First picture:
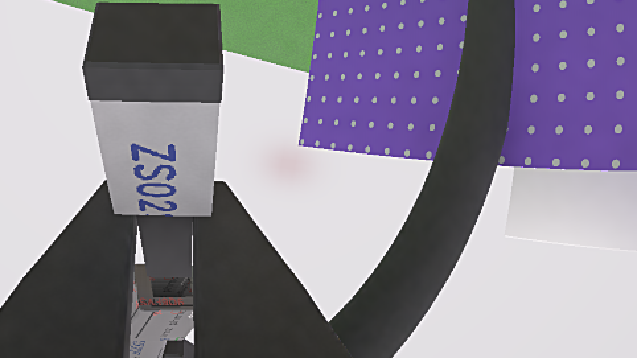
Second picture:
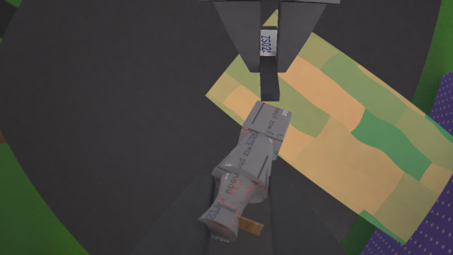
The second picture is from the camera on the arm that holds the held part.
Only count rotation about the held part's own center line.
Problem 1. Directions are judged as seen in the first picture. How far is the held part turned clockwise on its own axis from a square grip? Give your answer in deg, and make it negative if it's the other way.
-12
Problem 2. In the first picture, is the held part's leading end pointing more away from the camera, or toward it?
Toward
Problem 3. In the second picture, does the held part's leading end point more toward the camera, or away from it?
Away
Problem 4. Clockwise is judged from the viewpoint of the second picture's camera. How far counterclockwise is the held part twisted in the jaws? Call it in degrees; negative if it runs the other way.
-12
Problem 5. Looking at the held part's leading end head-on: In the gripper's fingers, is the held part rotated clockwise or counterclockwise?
Counterclockwise
